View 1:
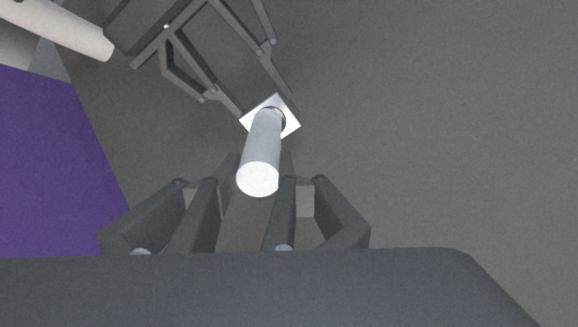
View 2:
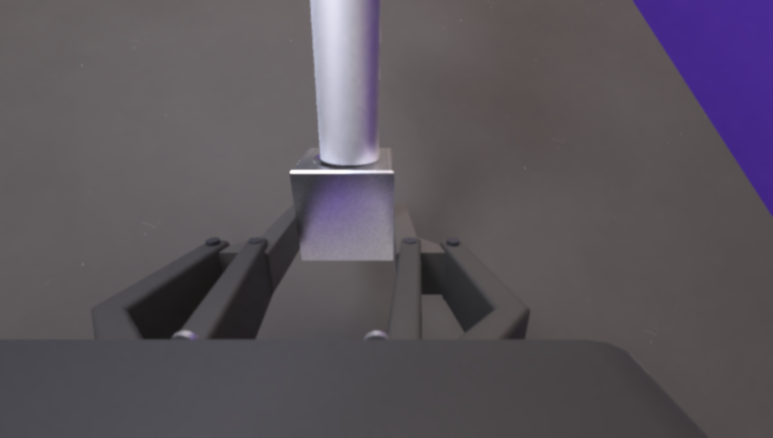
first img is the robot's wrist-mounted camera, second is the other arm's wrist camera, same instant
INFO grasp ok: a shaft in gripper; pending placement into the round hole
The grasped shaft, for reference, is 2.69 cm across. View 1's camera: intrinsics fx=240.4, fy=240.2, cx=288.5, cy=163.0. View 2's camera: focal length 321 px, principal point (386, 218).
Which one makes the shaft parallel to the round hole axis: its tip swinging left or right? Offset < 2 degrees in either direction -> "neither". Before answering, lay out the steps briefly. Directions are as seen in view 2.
Tip at (349, 157)
50 mm back along its center line: (346, 33)
If it were straight, that would be at (343, 32)
The difference has a component of 3.3 px right
At about 2.55 px/mm, that's 3.3 / 2.55 = 1.3 mm
Its back end leans asin(1.3 / 50) = 1° that way, so its tip points left
So: neither

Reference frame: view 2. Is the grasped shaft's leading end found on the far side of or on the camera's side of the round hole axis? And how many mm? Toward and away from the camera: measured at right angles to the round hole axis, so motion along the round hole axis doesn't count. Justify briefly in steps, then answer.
View 2: tip at (349, 157), round hole at (345, 158)
View 1: tip at (266, 122), round hole at (270, 122)
Let g be the gap along the axis, d the offset away from view 2's camera, and s the offset to the right in view 2
s ≈ 2.2 mm
In view 2 it looks 0.3 mm out along the axis: 0.96 g + 0.28 d = 0.3
In view 1 it looks -3.1 mm across the axis (right is positive): 0.79 d - 0.61 s = -3.1
Solving: g = 1.0 mm, d = -2.2 mm
So: 2.2 mm to the camera's side
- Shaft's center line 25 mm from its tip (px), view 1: (265, 134)
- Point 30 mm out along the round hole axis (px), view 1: (268, 135)
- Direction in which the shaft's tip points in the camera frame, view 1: [-0.02, -0.54, 0.84]
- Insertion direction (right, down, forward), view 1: [-0.01, -0.51, 0.86]
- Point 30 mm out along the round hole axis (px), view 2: (341, 89)
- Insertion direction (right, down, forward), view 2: [0.00, 0.89, 0.45]
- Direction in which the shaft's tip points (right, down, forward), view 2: [-0.02, 0.91, 0.42]
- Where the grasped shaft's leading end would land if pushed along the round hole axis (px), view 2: (350, 159)
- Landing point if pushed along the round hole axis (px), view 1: (267, 122)

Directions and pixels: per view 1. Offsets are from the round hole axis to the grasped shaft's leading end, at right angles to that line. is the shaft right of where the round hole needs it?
no

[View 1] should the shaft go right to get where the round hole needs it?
yes
